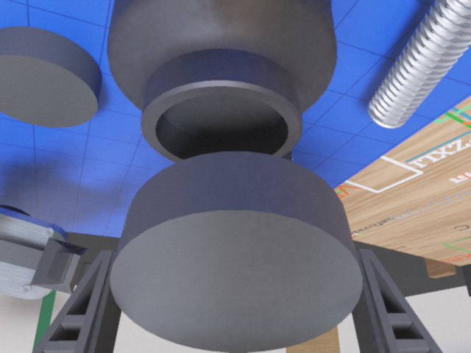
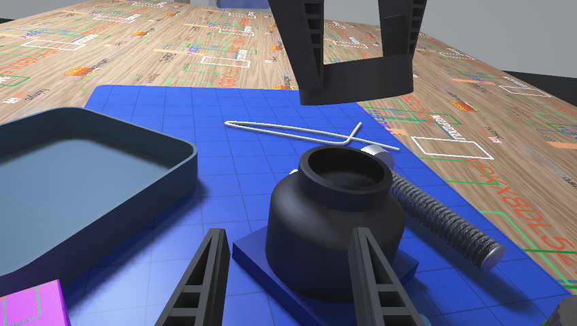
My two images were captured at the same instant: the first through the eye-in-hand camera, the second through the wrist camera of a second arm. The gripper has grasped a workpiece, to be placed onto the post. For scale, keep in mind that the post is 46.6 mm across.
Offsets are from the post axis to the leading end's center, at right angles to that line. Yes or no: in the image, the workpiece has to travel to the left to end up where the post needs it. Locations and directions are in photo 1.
Yes

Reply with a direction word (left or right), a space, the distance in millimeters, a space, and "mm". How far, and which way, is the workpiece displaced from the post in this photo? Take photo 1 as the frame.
right 4 mm

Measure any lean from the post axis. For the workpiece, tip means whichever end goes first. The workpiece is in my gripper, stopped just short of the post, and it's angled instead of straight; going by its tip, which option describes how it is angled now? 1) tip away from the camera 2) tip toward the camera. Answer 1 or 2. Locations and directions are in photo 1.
1

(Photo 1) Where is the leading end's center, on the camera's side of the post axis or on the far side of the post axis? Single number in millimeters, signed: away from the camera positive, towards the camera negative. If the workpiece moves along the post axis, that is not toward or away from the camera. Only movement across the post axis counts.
-7

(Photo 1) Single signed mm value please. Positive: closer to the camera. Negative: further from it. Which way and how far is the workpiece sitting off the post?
7

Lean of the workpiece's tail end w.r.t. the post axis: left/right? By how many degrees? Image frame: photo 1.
1° left

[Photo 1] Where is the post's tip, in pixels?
(222, 135)

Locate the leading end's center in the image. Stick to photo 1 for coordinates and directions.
(236, 235)

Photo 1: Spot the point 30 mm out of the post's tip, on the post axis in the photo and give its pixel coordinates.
(221, 234)

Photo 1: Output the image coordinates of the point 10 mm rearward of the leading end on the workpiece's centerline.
(236, 270)

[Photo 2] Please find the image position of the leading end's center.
(355, 97)

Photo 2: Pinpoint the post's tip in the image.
(346, 165)

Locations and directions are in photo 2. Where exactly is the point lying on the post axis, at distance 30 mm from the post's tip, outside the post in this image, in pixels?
(358, 108)

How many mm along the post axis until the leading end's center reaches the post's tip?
33 mm

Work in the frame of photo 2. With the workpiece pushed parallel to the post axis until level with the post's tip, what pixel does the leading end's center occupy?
(342, 158)

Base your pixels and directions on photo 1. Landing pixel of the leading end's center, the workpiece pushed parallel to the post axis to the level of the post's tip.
(235, 122)
